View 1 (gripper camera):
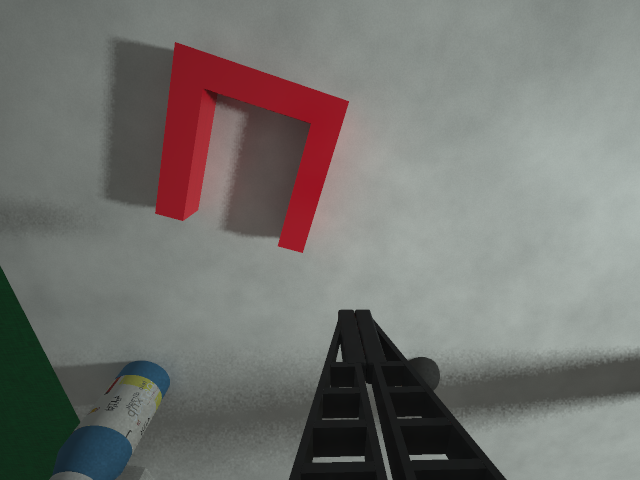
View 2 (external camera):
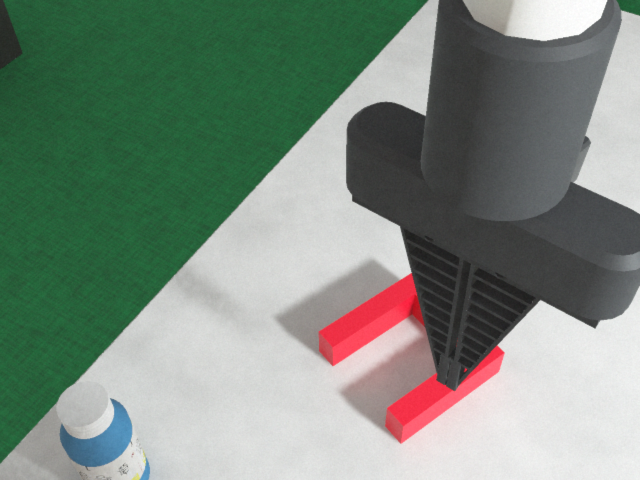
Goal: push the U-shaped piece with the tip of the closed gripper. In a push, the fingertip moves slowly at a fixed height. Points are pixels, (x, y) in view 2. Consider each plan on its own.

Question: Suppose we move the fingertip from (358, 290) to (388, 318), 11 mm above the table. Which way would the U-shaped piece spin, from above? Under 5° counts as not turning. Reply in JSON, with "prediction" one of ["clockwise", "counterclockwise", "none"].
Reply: {"prediction": "none"}

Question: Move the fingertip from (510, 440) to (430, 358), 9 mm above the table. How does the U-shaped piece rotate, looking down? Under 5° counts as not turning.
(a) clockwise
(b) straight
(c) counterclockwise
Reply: b

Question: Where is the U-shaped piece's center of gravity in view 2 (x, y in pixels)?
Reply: (419, 345)

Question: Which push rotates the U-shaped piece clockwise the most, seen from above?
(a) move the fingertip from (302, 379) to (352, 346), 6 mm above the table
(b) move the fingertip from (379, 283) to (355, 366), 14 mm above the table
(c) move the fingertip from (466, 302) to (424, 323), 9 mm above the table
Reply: (a)

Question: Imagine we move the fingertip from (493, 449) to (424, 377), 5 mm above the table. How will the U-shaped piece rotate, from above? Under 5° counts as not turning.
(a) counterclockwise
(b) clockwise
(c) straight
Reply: b

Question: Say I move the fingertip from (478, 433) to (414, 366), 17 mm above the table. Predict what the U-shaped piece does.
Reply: It slides, and turns clockwise by about 15° (seen from above).

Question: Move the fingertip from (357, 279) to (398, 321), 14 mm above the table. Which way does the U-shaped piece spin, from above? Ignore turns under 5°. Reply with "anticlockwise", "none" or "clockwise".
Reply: none

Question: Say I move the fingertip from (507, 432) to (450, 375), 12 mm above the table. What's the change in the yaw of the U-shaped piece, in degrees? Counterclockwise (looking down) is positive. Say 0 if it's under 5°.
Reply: 0

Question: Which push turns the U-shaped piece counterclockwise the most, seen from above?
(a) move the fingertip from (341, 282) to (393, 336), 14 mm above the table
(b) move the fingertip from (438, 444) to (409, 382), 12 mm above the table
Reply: (a)
